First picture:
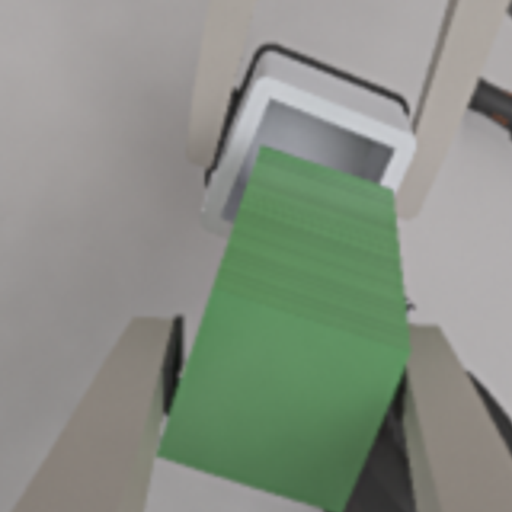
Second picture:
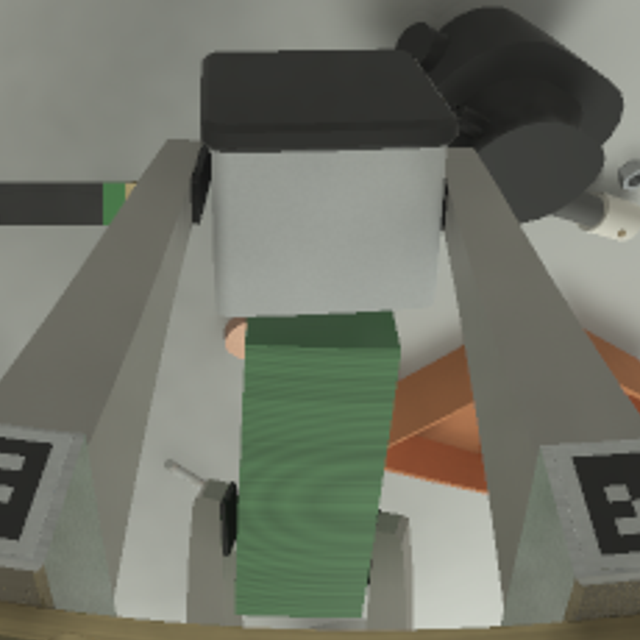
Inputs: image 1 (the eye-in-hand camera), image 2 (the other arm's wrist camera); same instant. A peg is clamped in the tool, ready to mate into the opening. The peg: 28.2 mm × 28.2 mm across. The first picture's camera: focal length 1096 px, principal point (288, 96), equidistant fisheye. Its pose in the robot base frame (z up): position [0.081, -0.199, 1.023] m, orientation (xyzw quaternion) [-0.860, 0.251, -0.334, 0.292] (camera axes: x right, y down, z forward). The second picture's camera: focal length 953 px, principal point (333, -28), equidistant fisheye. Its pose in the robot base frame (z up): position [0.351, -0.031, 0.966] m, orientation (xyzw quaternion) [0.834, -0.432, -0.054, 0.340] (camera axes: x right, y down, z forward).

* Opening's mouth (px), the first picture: (307, 183)
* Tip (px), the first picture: (304, 229)
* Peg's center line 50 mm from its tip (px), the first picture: (290, 328)
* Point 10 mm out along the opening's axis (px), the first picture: (307, 198)
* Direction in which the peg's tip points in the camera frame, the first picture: [0.06, -0.20, 0.98]
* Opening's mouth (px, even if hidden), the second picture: (315, 259)
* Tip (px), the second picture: (320, 307)
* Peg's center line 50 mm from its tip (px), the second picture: (303, 493)
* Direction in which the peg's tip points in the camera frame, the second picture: [0.08, -0.98, -0.20]
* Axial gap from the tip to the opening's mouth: 14 mm
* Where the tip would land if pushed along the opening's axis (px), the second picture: (321, 245)
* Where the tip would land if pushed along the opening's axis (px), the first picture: (304, 208)

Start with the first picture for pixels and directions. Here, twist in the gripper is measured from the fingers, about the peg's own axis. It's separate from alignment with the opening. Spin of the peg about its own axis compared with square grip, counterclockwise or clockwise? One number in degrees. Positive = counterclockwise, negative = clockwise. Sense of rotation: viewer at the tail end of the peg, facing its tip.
-17.1

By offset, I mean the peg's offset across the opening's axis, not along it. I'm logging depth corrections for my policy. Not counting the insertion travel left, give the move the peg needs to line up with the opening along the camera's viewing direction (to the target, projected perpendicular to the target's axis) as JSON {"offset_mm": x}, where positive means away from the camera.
{"offset_mm": -6}

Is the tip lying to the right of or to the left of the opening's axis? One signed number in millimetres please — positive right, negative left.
-1

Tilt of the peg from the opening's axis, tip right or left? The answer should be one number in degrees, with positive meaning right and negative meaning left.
2.9

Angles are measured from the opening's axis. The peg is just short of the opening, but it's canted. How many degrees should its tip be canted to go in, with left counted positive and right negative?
+2.9°

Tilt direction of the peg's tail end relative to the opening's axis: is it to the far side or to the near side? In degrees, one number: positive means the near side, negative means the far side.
1.1

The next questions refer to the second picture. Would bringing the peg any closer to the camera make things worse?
No

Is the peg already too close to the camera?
No
